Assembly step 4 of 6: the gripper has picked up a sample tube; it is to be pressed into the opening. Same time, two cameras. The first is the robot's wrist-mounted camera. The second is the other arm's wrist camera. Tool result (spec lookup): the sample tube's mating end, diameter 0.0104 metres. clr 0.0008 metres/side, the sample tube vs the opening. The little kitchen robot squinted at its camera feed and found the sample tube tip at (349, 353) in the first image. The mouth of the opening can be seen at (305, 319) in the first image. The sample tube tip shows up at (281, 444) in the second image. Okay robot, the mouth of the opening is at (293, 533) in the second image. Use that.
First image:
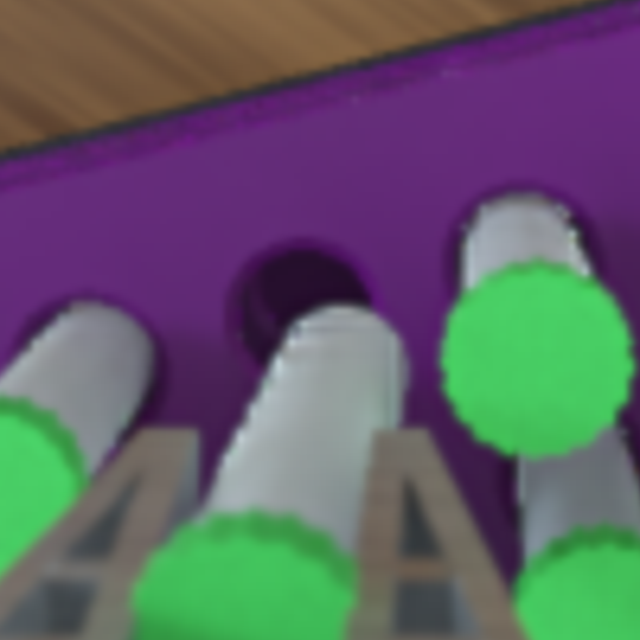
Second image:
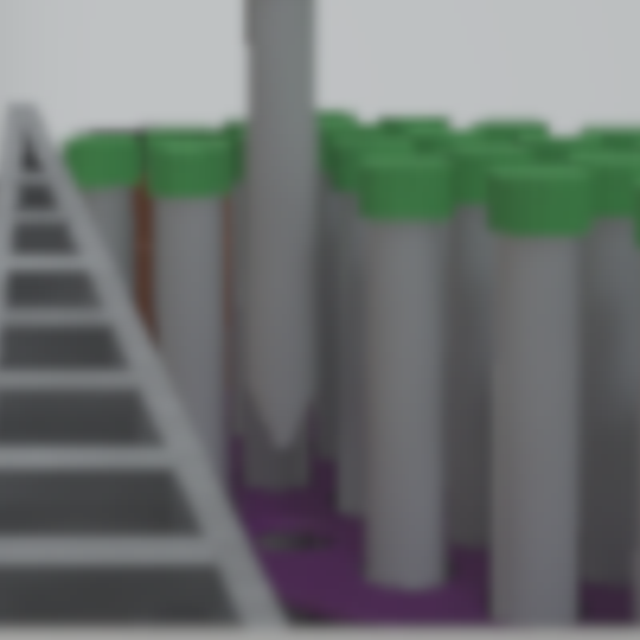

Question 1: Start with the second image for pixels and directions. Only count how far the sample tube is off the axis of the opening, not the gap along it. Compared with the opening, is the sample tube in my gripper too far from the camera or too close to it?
It's too far from the camera.
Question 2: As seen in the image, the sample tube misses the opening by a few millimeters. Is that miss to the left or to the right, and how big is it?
To the left, 1.7 mm
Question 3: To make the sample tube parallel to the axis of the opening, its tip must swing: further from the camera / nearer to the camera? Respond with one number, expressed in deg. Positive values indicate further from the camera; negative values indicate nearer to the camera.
-1
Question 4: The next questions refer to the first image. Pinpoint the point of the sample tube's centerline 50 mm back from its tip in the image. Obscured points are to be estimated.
(310, 466)
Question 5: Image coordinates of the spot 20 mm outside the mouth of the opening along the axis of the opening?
(291, 353)
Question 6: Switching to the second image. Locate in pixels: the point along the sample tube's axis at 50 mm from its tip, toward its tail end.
(281, 111)
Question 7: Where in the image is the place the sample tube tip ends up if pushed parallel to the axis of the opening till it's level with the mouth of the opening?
(282, 523)
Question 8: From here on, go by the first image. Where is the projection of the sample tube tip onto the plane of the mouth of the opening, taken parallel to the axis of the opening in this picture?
(354, 332)
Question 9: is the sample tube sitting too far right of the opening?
yes
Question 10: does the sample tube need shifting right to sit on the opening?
no
